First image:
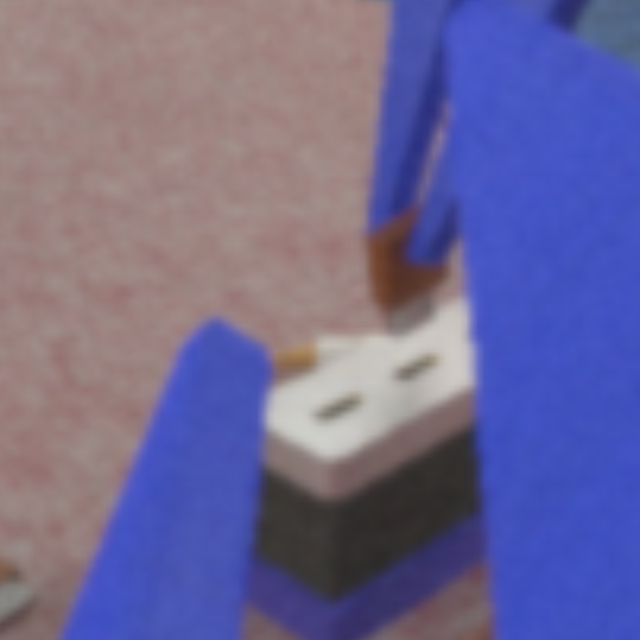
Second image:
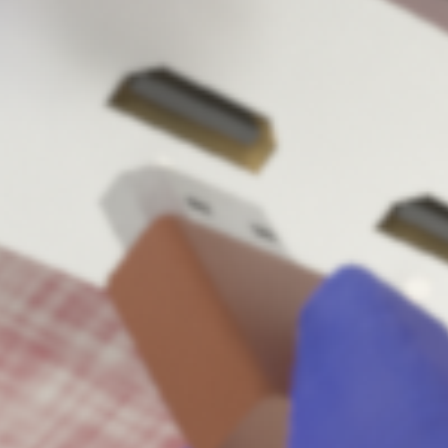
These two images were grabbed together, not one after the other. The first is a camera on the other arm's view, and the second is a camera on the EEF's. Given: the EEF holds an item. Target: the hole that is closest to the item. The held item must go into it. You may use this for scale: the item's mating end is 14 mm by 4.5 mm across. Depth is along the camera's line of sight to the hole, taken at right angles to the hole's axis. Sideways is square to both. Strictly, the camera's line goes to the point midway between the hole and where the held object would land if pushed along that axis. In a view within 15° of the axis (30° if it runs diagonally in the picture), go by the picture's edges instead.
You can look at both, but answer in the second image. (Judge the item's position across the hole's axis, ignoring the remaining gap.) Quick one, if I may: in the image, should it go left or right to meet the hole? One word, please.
right
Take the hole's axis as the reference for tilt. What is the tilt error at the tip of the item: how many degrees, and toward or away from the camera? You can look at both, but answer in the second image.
7° toward the camera
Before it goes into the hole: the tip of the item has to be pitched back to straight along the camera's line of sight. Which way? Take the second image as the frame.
Away from the lens
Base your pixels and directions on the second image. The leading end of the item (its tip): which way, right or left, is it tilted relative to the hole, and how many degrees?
Left, 3°
